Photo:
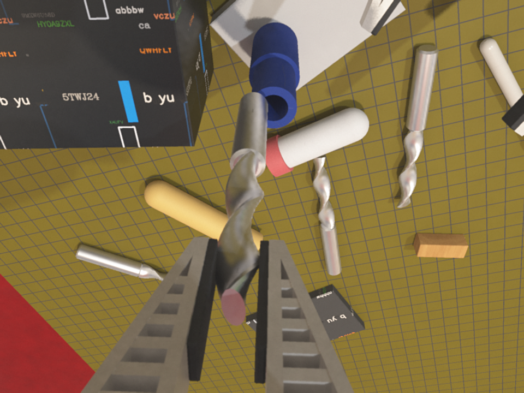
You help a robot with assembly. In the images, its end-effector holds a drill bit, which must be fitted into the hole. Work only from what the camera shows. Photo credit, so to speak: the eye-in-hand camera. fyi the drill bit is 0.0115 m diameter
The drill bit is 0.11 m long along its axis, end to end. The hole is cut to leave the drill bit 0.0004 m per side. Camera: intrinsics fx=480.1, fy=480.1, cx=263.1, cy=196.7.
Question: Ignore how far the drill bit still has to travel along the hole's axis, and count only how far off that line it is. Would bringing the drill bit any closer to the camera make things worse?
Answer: Yes

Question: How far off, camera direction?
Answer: 2.7 mm too close to the camera.

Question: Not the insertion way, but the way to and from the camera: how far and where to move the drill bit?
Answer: 2.7 mm farther from the camera

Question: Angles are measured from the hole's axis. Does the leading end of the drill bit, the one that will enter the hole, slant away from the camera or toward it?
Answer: away

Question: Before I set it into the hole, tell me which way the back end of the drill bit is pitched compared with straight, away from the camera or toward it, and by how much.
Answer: Toward the camera by 5.8°

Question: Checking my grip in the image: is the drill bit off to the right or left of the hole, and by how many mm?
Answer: Left, 8.2 mm
